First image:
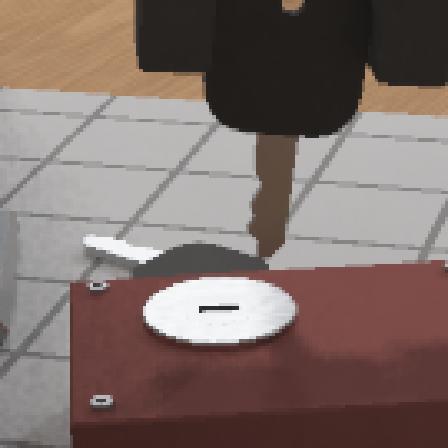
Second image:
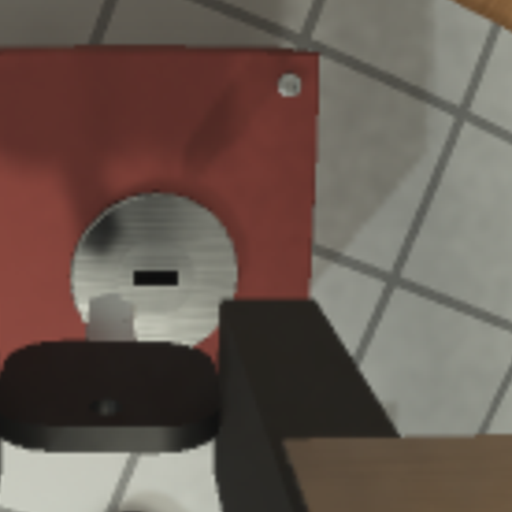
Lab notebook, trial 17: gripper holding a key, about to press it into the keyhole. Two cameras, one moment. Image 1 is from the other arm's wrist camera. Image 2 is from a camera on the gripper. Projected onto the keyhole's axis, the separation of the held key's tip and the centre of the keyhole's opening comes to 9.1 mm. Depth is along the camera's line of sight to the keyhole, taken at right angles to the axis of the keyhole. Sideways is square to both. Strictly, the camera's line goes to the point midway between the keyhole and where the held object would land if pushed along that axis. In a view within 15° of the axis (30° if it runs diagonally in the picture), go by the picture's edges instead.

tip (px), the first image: (262, 256)
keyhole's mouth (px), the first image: (219, 308)
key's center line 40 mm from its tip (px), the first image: (290, 23)
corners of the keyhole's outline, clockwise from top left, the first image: (198, 306), (239, 304), (240, 310), (199, 312)
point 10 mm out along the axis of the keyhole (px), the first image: (217, 256)
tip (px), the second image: (113, 300)
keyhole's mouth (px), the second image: (156, 278)
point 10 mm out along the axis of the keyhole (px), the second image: (165, 294)
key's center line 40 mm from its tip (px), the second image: (106, 406)
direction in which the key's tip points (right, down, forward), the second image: [0.03, -0.34, 0.94]
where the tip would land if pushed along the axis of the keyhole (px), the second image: (107, 285)
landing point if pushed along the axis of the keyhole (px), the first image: (262, 303)
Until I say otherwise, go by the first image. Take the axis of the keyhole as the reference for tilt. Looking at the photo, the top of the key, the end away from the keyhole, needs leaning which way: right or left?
left
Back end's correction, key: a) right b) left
b
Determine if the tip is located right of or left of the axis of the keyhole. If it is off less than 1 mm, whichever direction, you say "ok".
right
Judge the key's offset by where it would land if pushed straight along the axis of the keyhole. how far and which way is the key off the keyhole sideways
8.0 mm right
